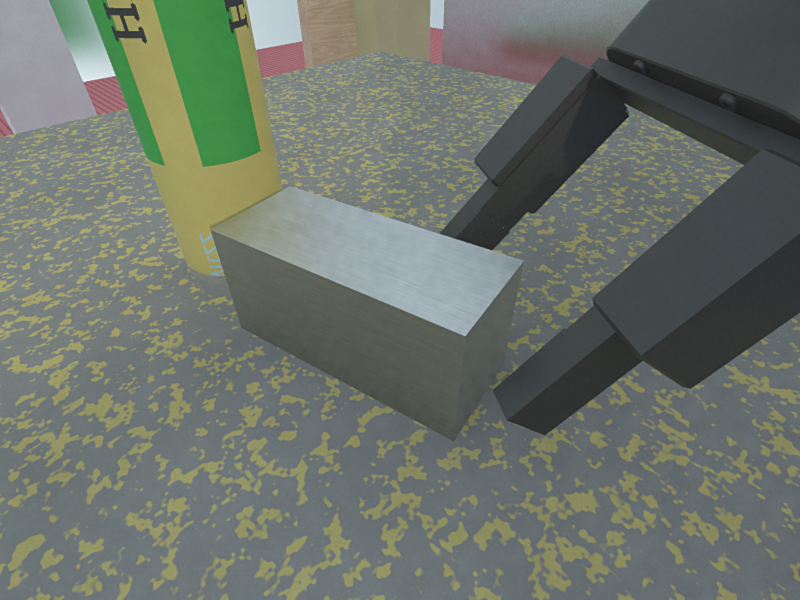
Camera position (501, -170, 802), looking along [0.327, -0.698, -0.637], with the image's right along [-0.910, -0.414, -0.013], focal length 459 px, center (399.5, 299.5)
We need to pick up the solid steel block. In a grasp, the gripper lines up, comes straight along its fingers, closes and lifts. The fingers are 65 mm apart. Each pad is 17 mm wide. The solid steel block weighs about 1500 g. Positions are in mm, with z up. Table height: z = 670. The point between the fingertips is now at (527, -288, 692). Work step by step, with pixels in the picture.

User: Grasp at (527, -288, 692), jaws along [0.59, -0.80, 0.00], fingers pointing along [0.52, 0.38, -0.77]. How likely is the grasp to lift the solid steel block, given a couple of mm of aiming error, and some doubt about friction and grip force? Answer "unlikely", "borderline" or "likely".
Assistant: Open fingertips: (448, 272) and (511, 398)
Their height above the table: 22 mm
Way in: clear.
The fingers overlap it by 27 mm from their tips.
They meet a corner or a slope.
That's too steep for friction to hold.
Answer: unlikely
